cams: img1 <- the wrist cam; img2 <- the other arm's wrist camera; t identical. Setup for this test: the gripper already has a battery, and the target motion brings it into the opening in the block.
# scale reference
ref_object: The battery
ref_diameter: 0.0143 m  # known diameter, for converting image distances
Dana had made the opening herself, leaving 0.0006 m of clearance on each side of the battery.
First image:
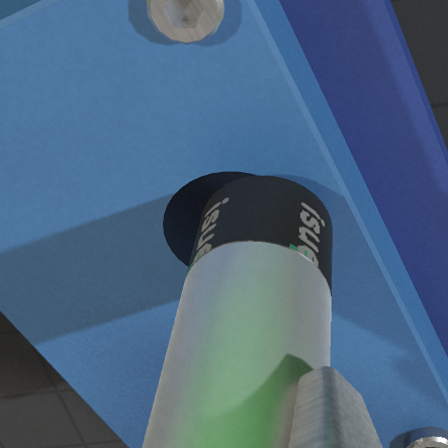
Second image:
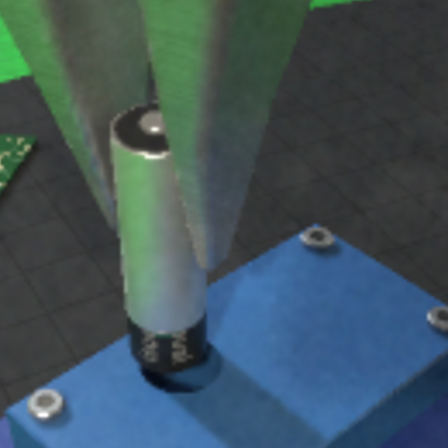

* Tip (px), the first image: [266, 228]
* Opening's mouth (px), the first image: [232, 228]
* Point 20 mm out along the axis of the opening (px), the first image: [224, 367]
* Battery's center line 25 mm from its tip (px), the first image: [241, 413]
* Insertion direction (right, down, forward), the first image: [0.00, -0.60, 0.80]
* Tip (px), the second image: [168, 345]
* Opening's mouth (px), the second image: [181, 363]
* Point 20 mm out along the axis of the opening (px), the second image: [177, 280]
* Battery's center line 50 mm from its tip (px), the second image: [157, 126]
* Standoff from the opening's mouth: 1.6 mm
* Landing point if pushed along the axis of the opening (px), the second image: [168, 351]
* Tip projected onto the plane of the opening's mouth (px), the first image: [266, 219]
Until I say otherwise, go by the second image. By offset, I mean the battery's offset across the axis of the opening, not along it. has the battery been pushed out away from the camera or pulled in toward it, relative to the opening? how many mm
pushed out away from the camera, 3.3 mm
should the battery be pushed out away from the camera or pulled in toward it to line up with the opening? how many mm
pulled in toward the camera, 3.3 mm
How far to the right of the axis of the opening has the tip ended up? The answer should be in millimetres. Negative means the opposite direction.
-2.2
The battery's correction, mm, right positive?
2.2 mm
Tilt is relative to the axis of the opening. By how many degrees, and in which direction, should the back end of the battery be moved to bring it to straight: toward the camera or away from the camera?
5°, away from the camera
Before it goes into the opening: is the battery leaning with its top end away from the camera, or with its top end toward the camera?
toward
